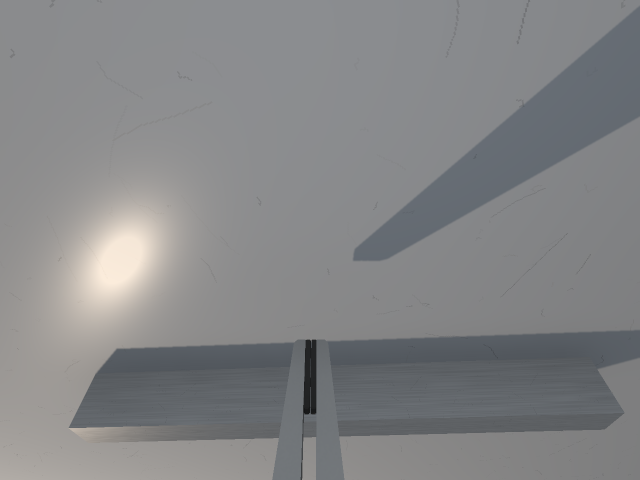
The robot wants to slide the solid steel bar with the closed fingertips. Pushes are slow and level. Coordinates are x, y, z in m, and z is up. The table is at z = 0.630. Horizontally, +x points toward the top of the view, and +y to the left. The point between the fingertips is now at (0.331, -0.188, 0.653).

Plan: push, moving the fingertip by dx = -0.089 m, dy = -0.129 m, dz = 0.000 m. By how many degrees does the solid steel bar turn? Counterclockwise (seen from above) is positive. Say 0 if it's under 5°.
-13

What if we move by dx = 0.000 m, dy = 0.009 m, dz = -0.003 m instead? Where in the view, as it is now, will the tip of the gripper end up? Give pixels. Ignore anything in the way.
(287, 334)

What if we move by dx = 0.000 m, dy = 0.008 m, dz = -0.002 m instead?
(289, 338)
